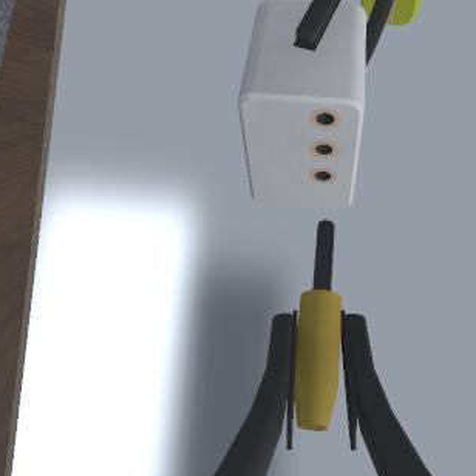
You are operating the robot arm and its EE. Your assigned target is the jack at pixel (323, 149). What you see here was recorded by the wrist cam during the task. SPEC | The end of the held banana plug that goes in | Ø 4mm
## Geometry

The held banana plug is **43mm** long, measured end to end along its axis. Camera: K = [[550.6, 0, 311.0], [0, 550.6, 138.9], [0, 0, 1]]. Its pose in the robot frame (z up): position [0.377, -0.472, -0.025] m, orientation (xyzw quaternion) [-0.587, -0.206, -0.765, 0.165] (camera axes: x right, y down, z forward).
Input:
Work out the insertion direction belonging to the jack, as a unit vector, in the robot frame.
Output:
[0.10, 0.99, 0.11]

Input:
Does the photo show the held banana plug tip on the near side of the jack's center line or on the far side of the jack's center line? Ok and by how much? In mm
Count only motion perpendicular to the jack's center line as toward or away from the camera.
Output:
near side, 6.3 mm

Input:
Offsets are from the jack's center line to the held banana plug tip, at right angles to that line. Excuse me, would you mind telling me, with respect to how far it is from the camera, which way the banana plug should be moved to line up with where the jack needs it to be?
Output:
Farther from the camera

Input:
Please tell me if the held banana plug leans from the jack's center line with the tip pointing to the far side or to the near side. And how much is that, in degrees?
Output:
0°

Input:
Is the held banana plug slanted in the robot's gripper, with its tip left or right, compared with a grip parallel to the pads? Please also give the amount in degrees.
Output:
right, 4°

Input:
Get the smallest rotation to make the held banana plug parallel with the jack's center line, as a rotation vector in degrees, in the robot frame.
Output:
[0, 0, 0]

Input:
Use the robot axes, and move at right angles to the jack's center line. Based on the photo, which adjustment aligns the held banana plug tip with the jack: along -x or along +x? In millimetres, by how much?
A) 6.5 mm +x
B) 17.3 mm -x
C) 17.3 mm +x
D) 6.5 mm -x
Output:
A
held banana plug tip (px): (326, 222)
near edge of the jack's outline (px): (324, 144)
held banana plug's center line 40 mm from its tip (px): (313, 412)
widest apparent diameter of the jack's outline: 17 px
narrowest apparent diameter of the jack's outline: 10 px
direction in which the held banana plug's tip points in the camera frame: [0.08, -0.79, 0.61]
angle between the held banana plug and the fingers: 40°
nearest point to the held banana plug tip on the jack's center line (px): (317, 235)
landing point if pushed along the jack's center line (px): (332, 135)
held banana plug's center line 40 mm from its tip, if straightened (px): (313, 412)
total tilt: 0°
